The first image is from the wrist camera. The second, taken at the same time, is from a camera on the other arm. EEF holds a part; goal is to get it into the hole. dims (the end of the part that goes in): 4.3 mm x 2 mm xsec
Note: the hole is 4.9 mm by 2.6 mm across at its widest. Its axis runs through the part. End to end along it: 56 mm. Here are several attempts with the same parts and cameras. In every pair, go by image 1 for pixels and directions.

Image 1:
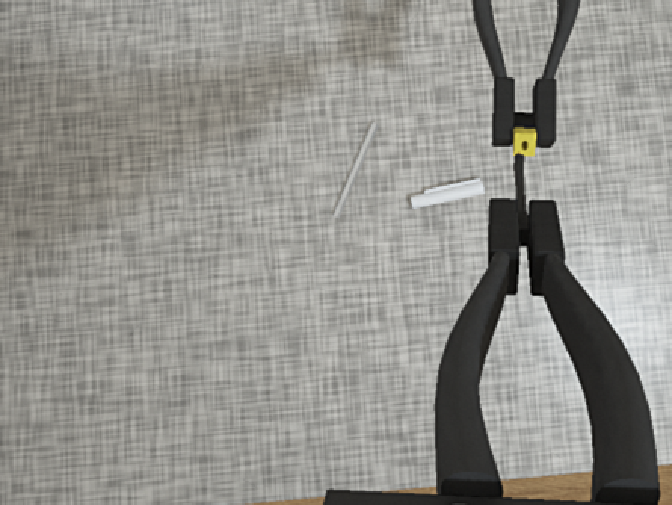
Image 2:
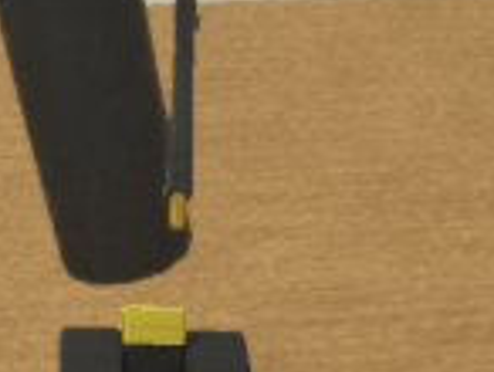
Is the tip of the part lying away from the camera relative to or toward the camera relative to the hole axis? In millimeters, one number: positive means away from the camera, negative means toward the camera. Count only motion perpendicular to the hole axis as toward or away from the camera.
-2.5
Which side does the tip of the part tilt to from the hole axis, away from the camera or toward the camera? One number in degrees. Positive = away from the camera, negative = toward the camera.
-1
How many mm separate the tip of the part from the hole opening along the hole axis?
13.5 mm

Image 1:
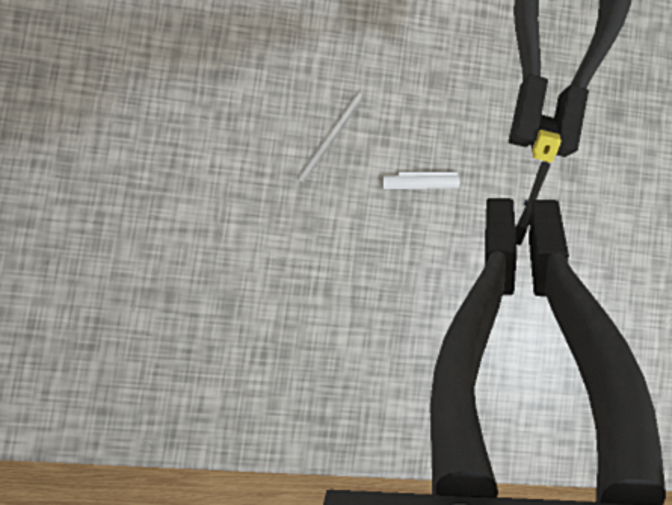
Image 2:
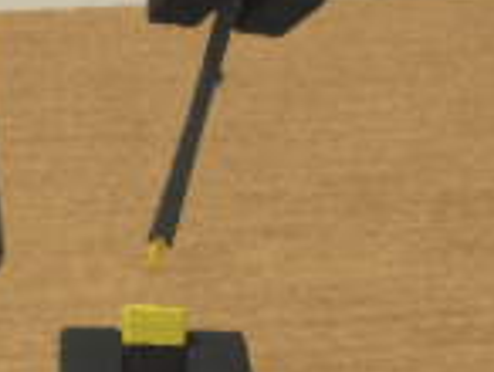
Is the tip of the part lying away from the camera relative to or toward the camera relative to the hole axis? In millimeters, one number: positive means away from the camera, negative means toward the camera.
3.0
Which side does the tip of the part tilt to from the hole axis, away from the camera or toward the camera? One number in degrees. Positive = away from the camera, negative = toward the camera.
6
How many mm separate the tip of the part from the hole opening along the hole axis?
7.4 mm
